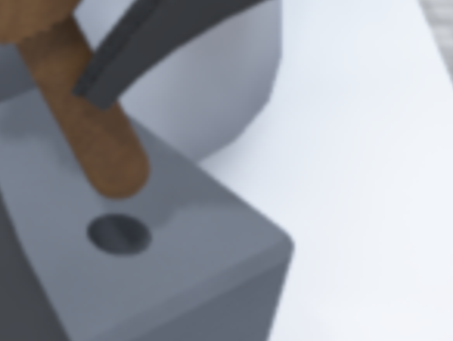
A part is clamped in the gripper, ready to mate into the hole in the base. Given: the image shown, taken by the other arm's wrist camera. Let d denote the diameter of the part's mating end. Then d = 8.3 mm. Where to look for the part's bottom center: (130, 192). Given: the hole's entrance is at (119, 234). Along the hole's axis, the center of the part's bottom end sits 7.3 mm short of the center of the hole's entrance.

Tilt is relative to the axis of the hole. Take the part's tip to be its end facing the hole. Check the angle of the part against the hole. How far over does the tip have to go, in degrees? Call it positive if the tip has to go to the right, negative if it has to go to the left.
-32°
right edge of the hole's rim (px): (151, 240)
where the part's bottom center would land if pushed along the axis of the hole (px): (123, 233)
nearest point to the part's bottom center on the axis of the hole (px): (126, 193)
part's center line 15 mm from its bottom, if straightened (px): (146, 102)
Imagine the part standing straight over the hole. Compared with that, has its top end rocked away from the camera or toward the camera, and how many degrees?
Away from the camera, 5 degrees.
